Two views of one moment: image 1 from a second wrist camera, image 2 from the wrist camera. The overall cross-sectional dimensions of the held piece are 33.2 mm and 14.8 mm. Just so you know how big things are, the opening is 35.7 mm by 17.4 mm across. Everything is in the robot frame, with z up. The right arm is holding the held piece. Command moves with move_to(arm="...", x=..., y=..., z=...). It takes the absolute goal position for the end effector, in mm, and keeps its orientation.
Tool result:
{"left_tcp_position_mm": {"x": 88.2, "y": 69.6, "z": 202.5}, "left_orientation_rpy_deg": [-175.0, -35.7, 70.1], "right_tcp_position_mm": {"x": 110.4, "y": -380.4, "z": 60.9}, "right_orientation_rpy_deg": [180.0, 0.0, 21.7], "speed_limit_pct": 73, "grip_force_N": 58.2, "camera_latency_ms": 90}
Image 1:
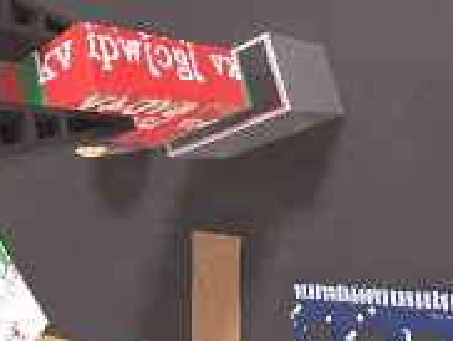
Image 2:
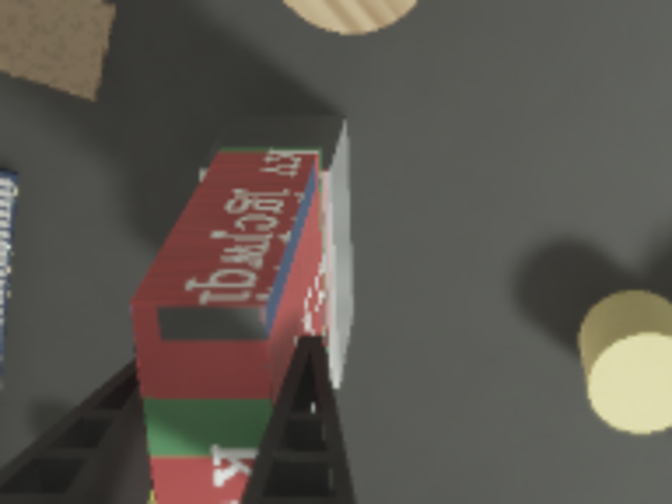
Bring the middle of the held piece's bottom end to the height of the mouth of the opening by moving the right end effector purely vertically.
move_to(arm="right", x=110.4, y=-380.4, z=60.7)
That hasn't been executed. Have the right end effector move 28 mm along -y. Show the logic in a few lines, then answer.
Now at {"x": 110.4, "y": -380.4, "z": 60.9}
Move by {"x": 0.0, "y": -28.0, "z": 0.0}
x: 110.4 + 0.0 = 110.4
y: -380.4 - 28.0 = -408.4
z: 60.9 + 0.0 = 60.9
Final answer: move_to(arm="right", x=110.4, y=-408.4, z=60.9)
